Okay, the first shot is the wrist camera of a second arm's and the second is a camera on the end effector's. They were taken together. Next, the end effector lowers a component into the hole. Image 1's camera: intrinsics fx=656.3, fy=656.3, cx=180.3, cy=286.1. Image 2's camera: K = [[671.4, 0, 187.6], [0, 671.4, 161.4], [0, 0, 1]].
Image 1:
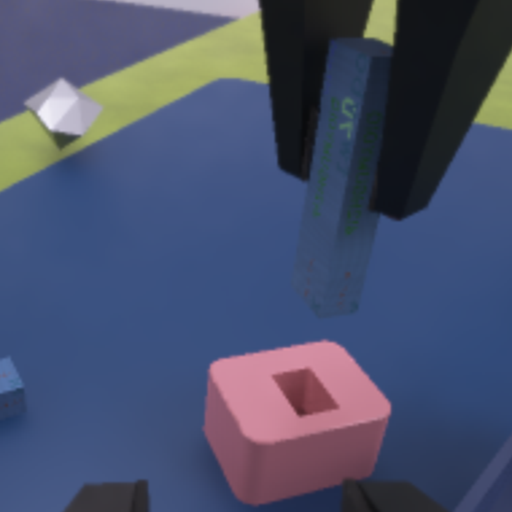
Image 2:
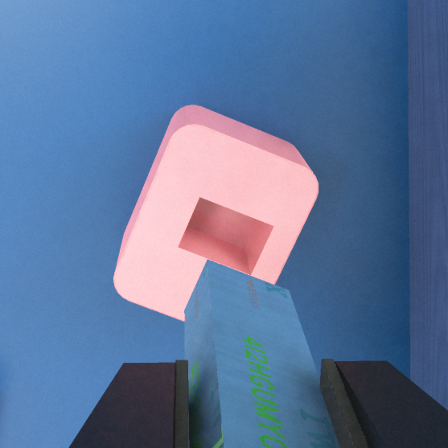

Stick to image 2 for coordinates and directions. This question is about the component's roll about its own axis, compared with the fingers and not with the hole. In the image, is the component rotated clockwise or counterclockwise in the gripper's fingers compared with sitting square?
clockwise
